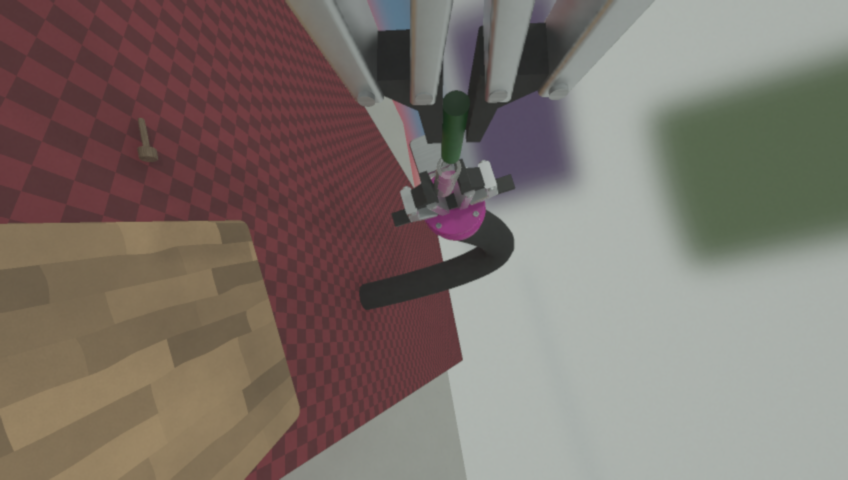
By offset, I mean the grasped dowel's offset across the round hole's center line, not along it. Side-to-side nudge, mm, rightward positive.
0.9 mm
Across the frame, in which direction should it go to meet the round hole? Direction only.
right
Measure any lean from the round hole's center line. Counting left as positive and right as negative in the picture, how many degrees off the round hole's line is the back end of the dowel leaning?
4°
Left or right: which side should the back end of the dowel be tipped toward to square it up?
Right
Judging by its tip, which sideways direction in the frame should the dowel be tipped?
Left
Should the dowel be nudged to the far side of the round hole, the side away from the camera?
Yes
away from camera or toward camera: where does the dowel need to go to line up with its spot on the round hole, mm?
away from camera, 3.1 mm
